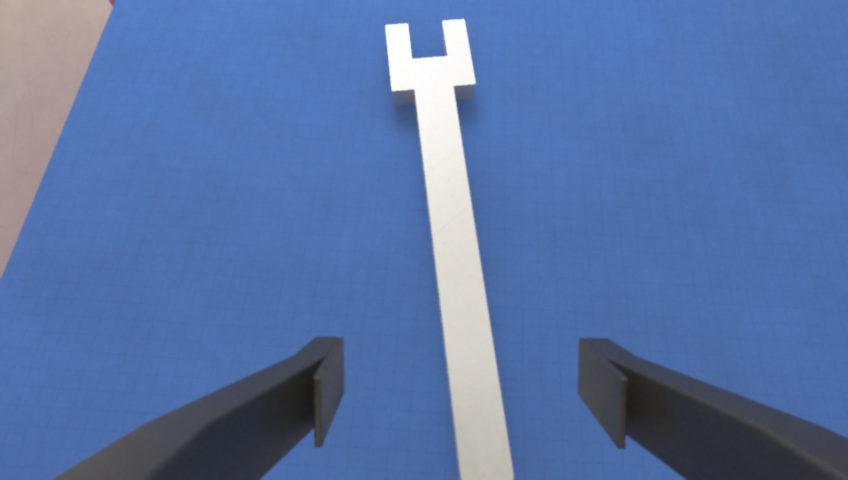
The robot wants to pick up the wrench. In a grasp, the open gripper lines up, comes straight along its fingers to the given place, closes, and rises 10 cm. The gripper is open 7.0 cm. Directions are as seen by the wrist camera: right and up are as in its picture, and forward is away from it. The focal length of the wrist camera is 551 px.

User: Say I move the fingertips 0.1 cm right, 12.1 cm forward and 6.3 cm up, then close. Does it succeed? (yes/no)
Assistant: yes

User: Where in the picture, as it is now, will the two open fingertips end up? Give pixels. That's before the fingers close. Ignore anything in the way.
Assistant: (379, 191) and (514, 192)

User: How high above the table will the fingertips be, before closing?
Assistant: 0.9 cm

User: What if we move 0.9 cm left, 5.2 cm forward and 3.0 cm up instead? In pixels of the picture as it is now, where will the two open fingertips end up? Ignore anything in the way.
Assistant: (340, 259) and (517, 260)

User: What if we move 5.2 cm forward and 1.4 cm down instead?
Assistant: (363, 370) and (541, 371)
